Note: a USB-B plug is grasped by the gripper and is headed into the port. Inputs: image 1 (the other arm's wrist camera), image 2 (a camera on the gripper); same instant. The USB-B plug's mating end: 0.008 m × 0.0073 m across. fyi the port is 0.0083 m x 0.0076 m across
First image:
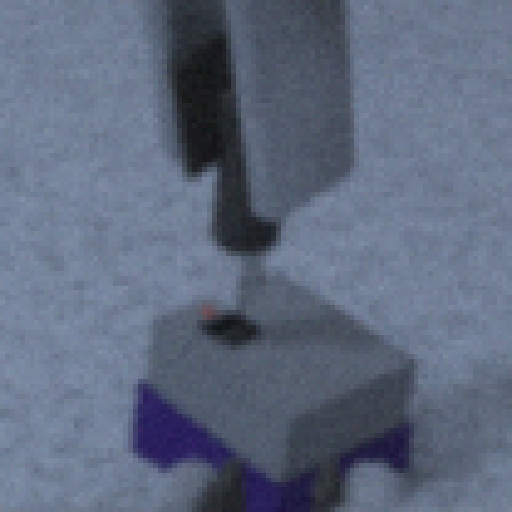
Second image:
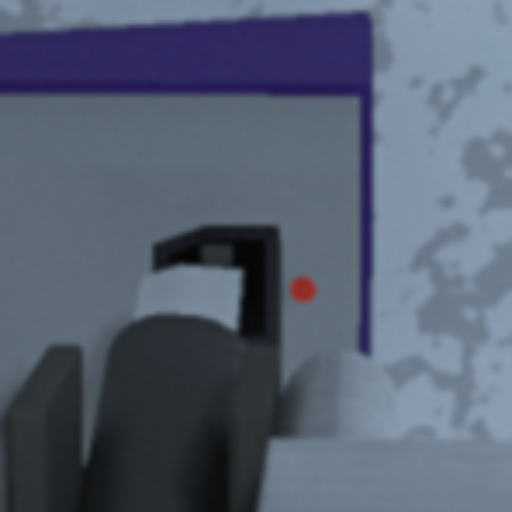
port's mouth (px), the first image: [231, 329]
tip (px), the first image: [235, 297]
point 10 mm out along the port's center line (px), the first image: [238, 283]
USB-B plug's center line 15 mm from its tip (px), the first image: [245, 225]
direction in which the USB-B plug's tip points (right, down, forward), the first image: [-0.17, 0.79, 0.59]
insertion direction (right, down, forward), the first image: [-0.17, 0.80, 0.58]
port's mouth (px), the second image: [217, 287]
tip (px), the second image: [188, 313]
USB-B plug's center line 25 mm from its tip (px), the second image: [166, 476]
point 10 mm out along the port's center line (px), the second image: [211, 346]
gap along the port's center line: 8.5 mm
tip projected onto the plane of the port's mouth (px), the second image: [194, 264]
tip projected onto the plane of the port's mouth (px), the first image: [230, 337]

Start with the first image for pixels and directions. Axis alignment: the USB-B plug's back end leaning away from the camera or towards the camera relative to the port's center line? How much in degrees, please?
towards, 1°

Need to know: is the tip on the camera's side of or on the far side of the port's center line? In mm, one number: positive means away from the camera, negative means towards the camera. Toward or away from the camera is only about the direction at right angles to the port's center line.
-2.6

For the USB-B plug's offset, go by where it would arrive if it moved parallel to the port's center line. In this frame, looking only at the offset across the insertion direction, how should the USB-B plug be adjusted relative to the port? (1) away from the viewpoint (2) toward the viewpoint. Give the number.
1

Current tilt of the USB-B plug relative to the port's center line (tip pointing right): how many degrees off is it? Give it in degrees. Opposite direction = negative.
0

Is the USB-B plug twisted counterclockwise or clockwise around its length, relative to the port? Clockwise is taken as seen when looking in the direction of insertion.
clockwise

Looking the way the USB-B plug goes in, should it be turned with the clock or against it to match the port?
Against it
